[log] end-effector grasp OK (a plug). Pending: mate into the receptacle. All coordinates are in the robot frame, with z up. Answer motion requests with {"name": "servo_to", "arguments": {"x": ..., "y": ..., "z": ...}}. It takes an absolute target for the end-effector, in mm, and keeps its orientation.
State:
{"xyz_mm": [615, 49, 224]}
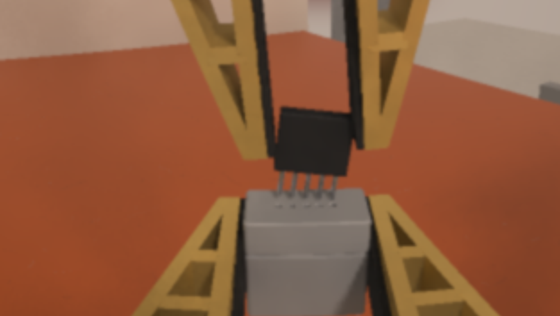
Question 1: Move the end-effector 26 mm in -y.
{"name": "servo_to", "arguments": {"x": 615, "y": 23, "z": 224}}
